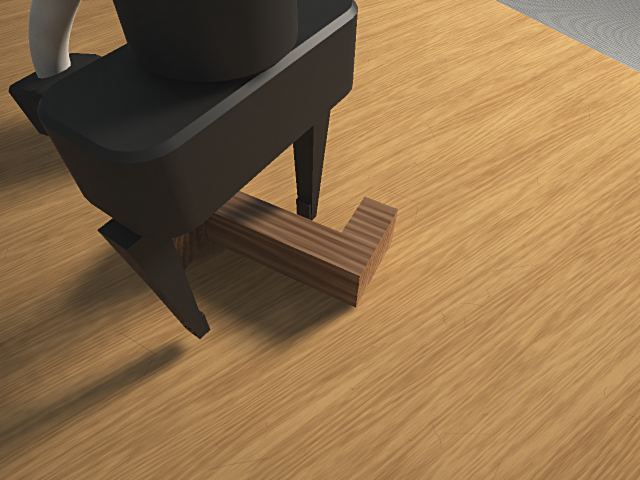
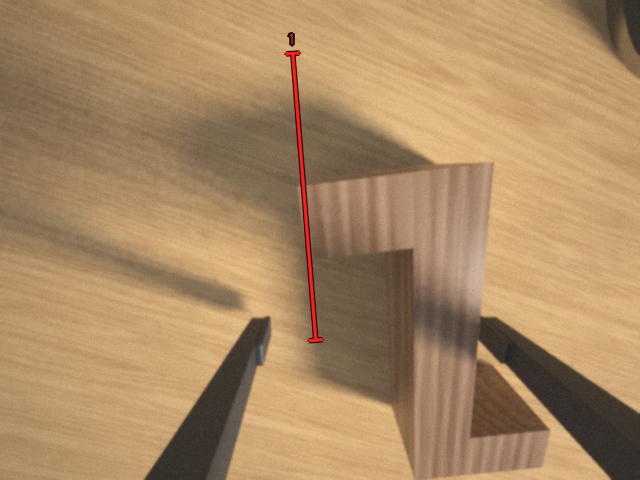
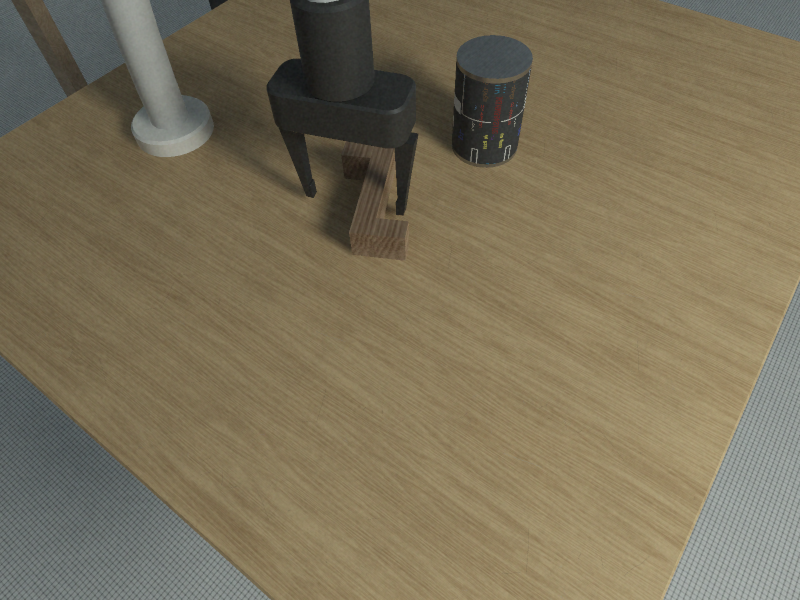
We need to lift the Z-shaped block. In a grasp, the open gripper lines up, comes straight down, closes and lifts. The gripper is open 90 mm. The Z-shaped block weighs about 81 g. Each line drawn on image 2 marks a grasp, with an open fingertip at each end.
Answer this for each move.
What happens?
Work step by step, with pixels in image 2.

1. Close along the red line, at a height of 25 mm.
Open fingertips: [292, 53] and [315, 340]
Way in: clear.
The fingers overlap it by 8 mm from their tips.
Width at the pads: 21 mm
Once gripped, the pads press on it head-on.
Weight: about 81 g
Center of mass: [424, 326], 66 mm horizontally from the middle of where it's gripped
The pads can hold that.
Answer: It's held firmly, and lifts cleanly.
